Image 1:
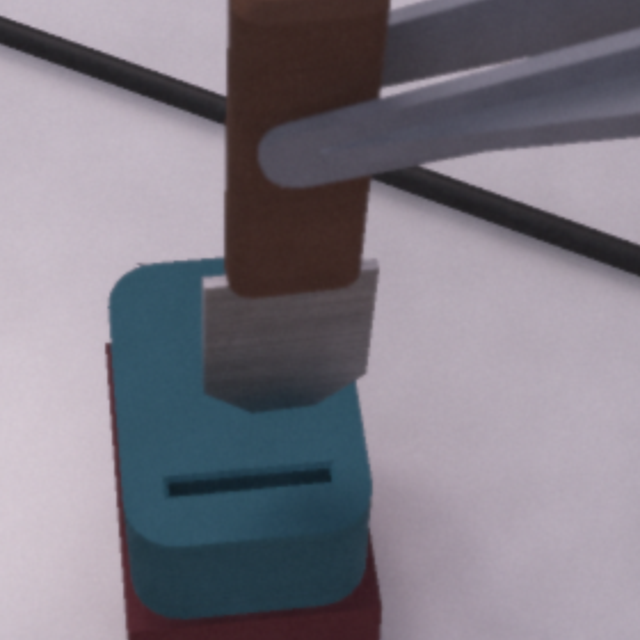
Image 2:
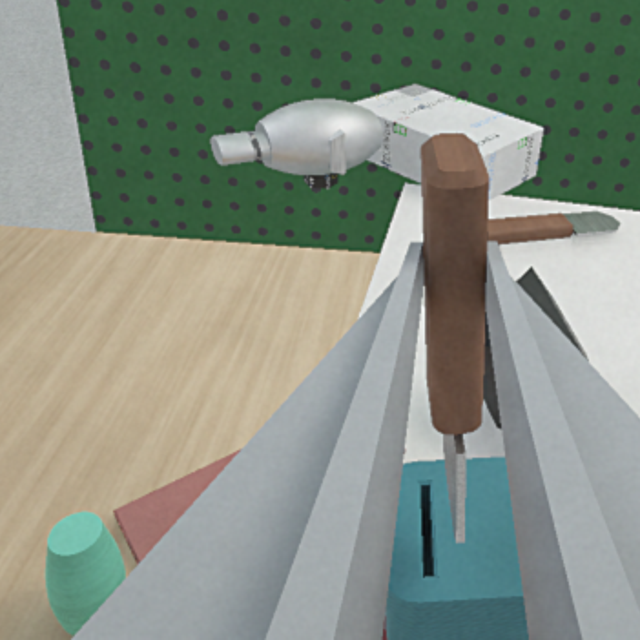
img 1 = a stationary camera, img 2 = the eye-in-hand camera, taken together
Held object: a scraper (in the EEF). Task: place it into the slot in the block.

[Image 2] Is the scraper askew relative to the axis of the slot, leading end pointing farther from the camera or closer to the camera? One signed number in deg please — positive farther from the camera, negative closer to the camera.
1
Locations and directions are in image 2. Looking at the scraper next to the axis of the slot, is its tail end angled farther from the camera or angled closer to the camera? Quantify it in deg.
closer, 1°
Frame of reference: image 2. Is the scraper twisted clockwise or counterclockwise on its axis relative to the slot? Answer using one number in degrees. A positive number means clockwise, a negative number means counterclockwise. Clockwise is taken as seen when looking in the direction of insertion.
-3
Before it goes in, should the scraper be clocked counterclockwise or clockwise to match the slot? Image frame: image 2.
clockwise
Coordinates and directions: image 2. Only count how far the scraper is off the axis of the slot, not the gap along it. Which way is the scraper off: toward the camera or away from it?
Toward the camera, 5.5 mm.
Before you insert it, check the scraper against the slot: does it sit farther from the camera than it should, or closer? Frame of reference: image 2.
Closer
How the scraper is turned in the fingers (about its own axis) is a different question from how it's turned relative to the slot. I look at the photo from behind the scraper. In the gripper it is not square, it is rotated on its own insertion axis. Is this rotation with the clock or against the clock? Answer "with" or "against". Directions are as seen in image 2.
against
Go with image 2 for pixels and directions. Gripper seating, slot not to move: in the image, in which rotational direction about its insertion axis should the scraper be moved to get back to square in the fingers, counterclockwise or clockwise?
Clockwise
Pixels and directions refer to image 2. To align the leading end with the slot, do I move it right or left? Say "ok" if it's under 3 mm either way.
left
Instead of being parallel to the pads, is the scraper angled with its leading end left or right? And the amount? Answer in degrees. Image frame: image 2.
0°
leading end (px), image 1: (282,407)
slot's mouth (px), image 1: (250,479)
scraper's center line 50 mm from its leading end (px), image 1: (295,207)
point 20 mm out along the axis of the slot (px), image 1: (249,411)
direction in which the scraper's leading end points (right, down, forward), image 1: [-0.04, 0.57, 0.82]
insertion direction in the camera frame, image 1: [-0.02, 0.58, 0.81]
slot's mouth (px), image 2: (426,525)
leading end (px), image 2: (453,515)
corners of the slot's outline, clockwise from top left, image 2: (419,482), (429,482), (434,574), (423,575)
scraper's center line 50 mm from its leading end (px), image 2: (453,350)
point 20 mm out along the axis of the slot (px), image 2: (425,469)
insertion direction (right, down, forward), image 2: [-0.01, 0.88, 0.47]
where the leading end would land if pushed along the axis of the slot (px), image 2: (452,545)
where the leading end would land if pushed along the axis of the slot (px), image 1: (282,444)
